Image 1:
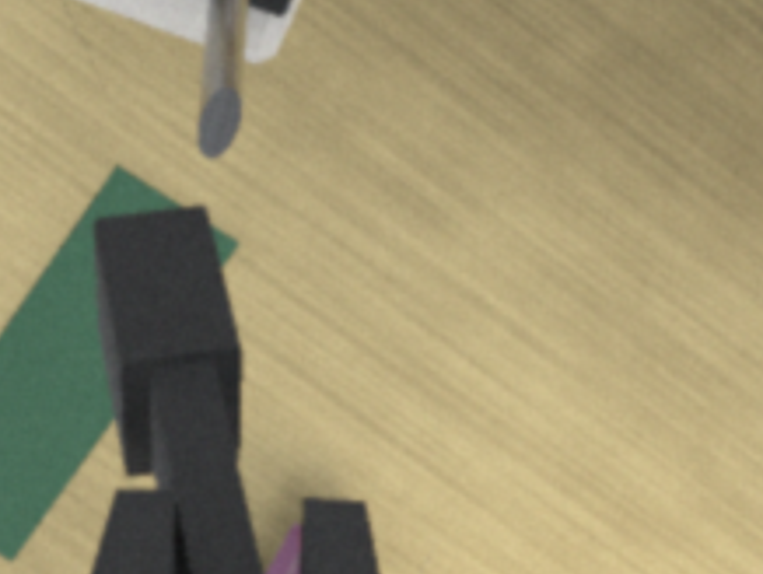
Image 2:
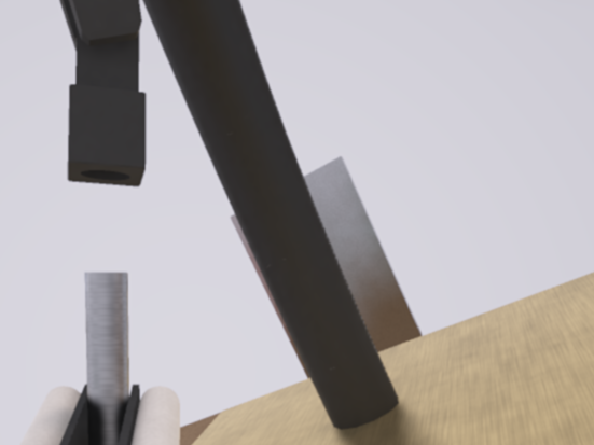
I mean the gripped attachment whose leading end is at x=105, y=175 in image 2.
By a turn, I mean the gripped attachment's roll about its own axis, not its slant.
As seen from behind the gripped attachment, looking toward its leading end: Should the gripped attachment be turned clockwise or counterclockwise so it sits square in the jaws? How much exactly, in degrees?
clockwise, 1°
